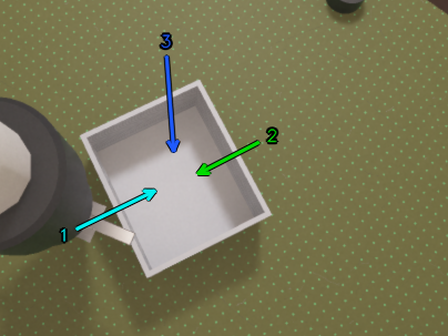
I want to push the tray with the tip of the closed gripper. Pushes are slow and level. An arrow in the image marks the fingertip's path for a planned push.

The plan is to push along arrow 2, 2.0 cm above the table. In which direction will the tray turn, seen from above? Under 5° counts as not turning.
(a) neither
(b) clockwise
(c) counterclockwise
a
